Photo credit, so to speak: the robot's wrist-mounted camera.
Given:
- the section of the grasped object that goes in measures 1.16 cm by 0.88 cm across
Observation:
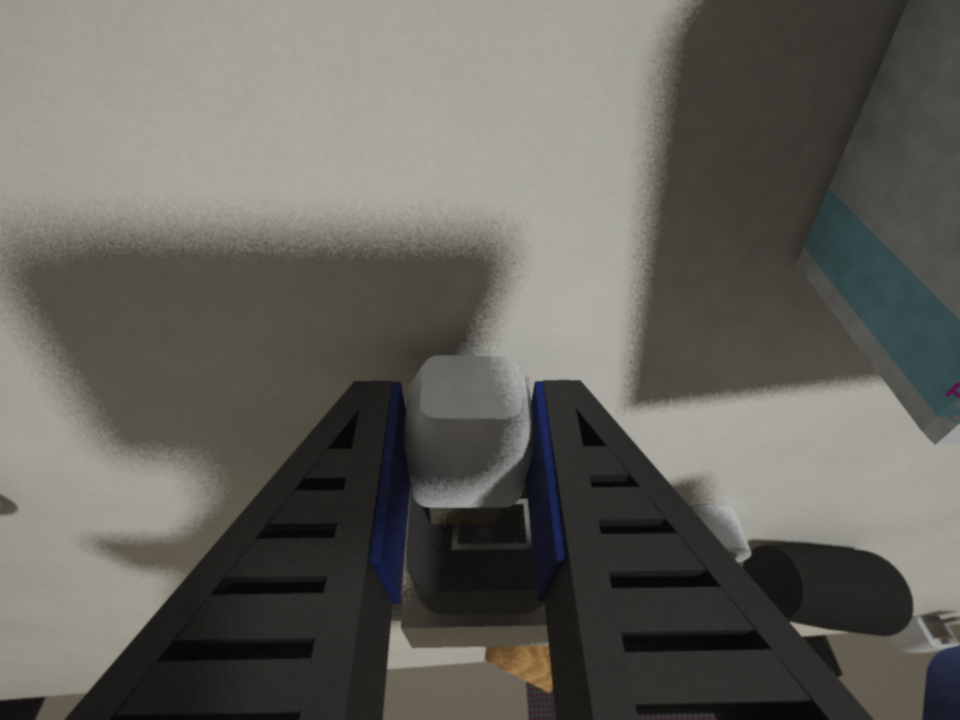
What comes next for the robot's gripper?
Shift the grasped object 5.0 mm right and 2.4 mm towards the camera. Then guide it straight in.
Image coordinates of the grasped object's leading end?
[464, 506]
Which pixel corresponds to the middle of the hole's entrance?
[491, 523]
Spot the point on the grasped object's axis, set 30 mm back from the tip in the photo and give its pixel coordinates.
[469, 414]
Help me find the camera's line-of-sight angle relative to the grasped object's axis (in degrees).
22°
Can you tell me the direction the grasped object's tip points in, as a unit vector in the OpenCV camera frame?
[-0.04, 0.65, 0.76]
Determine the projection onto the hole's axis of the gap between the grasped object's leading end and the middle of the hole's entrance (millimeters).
1.3 mm
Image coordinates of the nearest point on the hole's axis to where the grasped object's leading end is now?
[491, 520]
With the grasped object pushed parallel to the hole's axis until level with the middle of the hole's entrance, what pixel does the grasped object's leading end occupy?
[464, 509]
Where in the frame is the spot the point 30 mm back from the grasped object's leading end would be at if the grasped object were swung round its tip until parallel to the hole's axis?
[462, 414]
